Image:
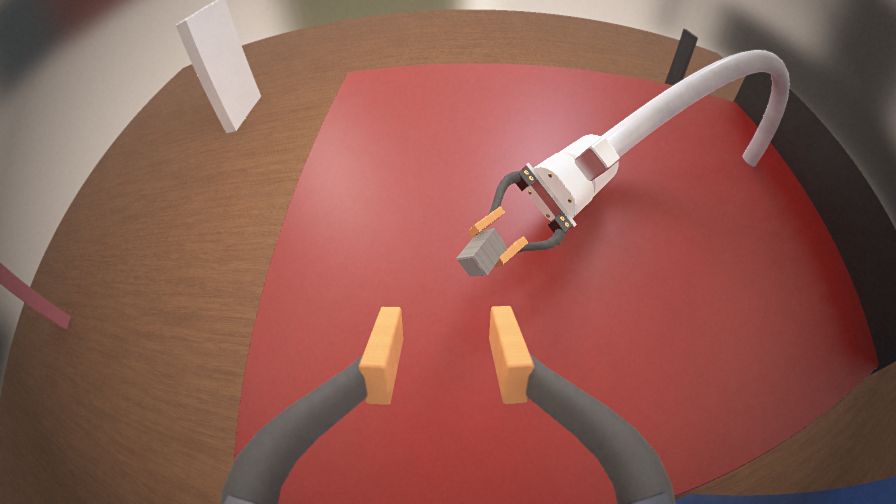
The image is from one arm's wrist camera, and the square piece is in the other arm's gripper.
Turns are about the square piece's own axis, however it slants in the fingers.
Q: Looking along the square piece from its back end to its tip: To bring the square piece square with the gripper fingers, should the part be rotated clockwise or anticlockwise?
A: Clockwise
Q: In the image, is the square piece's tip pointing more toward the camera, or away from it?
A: Toward
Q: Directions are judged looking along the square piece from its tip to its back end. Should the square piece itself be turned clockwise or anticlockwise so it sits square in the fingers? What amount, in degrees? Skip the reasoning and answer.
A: 19° anticlockwise
